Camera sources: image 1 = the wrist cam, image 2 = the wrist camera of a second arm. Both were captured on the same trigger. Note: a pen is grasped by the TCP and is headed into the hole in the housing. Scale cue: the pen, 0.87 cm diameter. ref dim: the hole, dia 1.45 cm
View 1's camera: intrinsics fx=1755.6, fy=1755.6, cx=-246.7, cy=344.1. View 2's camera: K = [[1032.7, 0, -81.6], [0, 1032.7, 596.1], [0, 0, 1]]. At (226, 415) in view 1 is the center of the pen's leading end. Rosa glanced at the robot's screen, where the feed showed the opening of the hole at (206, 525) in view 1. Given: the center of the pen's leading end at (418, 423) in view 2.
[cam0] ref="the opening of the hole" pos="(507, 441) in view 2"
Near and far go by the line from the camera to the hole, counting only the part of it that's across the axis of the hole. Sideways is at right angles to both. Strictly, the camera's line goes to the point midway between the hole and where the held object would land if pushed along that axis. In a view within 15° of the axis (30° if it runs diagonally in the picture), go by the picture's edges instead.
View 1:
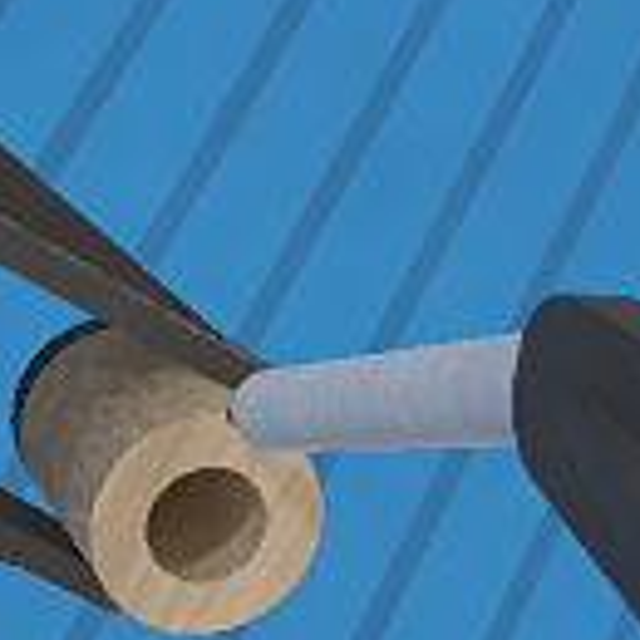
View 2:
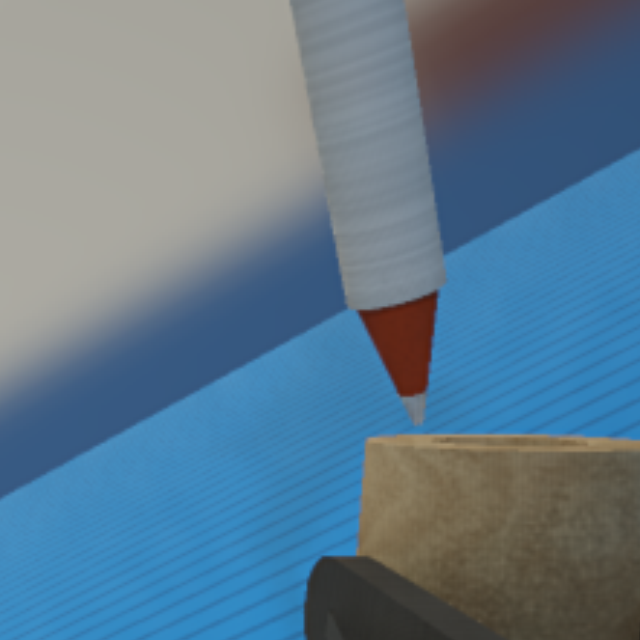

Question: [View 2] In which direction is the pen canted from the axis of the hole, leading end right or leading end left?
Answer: Right
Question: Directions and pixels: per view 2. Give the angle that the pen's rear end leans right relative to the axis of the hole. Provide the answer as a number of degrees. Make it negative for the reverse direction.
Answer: -12
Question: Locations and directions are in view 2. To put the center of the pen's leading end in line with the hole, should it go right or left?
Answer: Right
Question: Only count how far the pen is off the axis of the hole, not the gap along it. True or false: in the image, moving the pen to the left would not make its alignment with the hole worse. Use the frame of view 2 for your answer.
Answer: False
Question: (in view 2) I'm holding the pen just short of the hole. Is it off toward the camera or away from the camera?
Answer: It's off toward the camera.
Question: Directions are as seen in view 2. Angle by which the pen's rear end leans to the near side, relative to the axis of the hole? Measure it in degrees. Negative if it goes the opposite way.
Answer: +18
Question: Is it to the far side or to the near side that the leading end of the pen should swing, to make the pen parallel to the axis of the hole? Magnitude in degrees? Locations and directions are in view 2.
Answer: 18 deg to the near side
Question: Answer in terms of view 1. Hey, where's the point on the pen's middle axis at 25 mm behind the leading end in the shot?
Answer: (318, 407)
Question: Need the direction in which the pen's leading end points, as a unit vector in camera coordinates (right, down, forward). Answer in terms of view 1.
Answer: [-0.09, 0.07, 0.99]
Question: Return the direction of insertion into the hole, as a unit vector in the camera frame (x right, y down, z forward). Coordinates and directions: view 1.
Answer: [-0.09, -0.29, 0.95]
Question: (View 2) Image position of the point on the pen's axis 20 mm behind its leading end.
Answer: (383, 221)
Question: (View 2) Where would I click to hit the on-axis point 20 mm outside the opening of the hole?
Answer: (529, 243)
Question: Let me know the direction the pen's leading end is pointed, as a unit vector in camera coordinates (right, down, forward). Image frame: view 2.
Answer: [0.33, 0.87, 0.36]
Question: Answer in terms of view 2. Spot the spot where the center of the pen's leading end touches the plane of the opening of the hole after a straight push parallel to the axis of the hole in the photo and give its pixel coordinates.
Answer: (416, 447)
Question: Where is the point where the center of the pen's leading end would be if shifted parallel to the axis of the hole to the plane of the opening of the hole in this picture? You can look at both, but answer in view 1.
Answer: (219, 408)
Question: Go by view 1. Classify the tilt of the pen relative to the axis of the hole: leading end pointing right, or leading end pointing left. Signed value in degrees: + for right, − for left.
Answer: -1
